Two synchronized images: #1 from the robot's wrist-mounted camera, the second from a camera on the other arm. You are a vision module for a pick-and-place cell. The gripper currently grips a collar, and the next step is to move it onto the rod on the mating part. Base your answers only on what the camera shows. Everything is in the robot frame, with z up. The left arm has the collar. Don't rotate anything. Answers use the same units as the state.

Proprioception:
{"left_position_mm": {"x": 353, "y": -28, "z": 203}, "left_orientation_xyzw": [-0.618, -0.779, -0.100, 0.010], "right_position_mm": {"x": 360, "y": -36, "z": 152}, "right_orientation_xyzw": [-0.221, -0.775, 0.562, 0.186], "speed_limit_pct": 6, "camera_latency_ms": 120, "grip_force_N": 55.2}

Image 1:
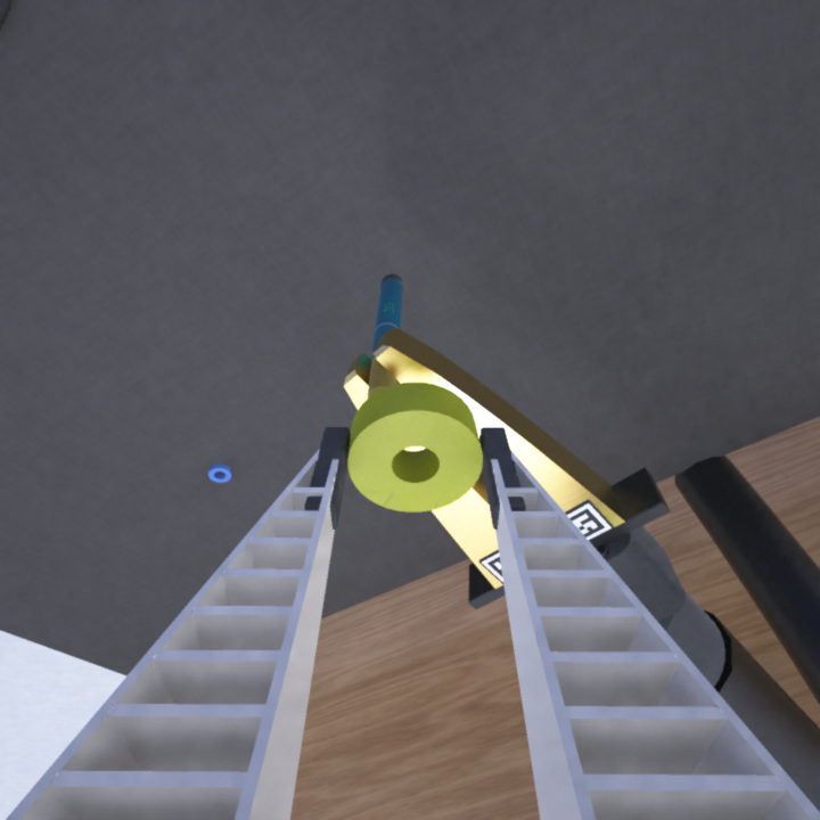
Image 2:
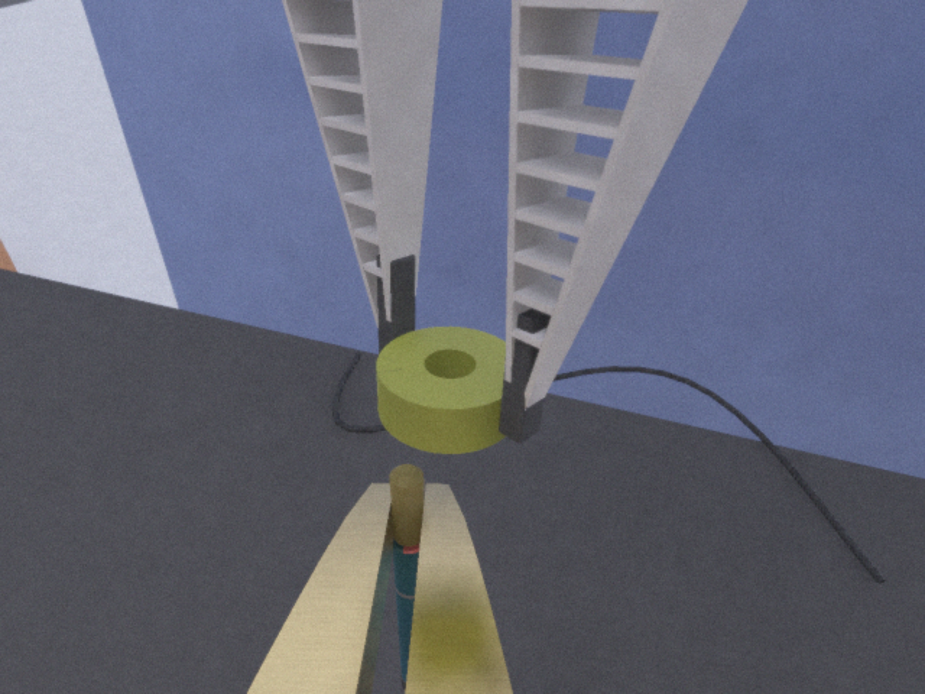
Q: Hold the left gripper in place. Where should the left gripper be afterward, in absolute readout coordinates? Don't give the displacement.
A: {"x": 353, "y": -28, "z": 203}
